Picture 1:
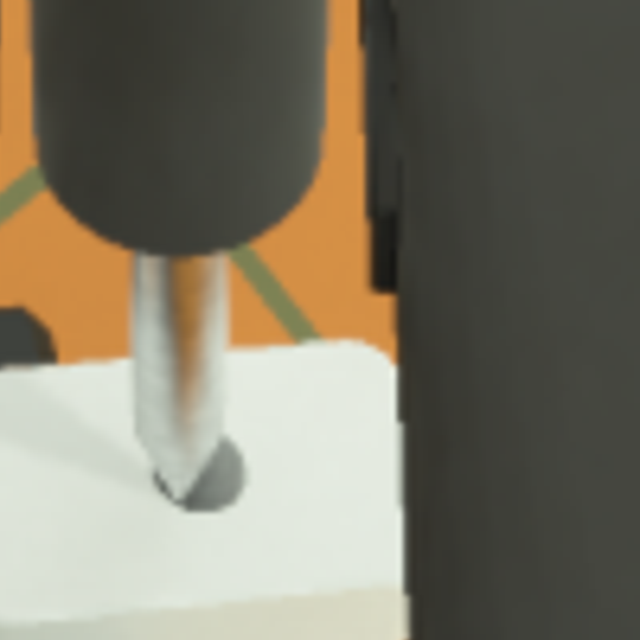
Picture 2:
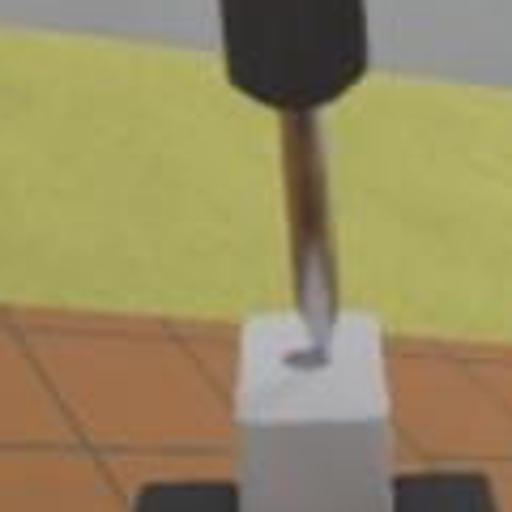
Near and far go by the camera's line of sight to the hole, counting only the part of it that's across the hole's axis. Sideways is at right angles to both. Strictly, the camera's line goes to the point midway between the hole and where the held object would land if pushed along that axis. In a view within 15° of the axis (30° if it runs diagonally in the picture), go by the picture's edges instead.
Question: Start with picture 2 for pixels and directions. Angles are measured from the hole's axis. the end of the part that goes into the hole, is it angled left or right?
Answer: right
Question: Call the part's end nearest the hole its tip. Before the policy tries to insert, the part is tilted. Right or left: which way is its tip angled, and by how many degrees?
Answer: Right, 3 degrees
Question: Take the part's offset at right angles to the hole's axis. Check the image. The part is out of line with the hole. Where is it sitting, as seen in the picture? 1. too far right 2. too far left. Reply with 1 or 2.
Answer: 1
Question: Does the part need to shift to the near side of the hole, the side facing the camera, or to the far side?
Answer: far
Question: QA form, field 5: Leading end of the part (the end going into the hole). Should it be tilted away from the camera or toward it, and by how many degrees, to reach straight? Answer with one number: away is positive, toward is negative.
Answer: -13°
